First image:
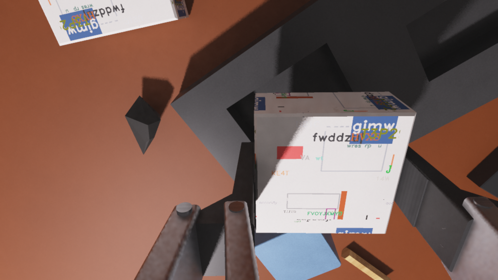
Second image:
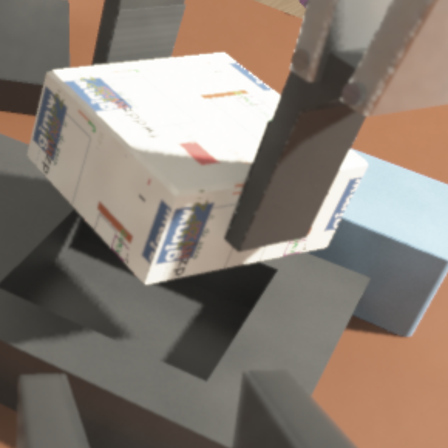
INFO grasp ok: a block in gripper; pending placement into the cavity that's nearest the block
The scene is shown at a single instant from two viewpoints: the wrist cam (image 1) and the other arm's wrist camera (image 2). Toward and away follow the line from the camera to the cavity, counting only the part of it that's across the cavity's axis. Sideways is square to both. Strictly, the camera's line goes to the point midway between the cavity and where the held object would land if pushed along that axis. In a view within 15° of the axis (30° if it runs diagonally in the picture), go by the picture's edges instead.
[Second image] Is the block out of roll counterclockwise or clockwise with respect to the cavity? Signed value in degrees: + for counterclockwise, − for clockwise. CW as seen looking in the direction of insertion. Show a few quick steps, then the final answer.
Across its leading end, its midline runs from (115, 148) to (235, 265)
Matched to the cavity, that would run from (78, 163) to (271, 245)
So it's rolled about 33° clockwise
So: -33
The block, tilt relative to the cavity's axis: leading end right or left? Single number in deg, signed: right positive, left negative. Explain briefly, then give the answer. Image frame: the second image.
Leading end at (171, 203)
20 mm back along its center line: (195, 137)
If it were straight, that would be at (192, 136)
The difference has a component of 2.9 px right
At about 4.0 px/mm, that's 2.9 / 4.0 = 0.7 mm
Its rear end leans asin(0.7 / 20) = 2° that way, so its leading end points left
So: -2
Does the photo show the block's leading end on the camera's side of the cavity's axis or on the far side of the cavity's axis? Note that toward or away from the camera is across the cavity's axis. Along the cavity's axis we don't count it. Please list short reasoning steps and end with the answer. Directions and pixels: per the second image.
The second image: leading end at (171, 203), cavity at (141, 277)
The first image: leading end at (315, 149), cavity at (303, 122)
Let g be the gap along the axis, d the offset away from the second image's camera, and s the offset to the right in the second image
s ≈ 1.6 mm
In the second image it looks 21.2 mm out along the axis: 0.83 g + 0.56 d = 21.2
In the first image it looks 14.3 mm out along the axis: 0.41 g + 0.85 d + 0.33 s = 14.3
Solving: g = 21.7 mm, d = 5.8 mm
So: Far side
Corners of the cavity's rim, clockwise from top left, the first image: (226, 108), (326, 42), (376, 136), (284, 186)
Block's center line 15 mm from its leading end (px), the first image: (321, 165)
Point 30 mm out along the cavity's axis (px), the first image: (313, 147)
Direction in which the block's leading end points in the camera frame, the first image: [0.03, -0.45, 0.89]
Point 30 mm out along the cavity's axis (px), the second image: (170, 185)
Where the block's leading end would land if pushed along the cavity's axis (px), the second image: (150, 268)
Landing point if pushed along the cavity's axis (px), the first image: (307, 131)
